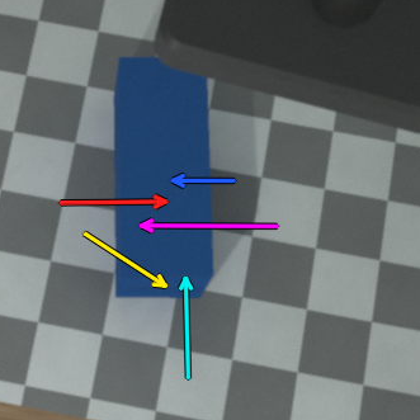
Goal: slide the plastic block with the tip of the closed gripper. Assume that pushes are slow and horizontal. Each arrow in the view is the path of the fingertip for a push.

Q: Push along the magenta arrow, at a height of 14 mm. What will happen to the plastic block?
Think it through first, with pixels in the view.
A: The push goes from (276, 226) to (141, 225).
In the view, it goes mostly left.
The center of mass is at (160, 179). Projected to the push's height, it's at (158, 185).
The push's line passes below the center of mass.
Pushing left, below the center of mass, turns it clockwise.
Answer: It slides, and turns clockwise by about 30° (seen from above).
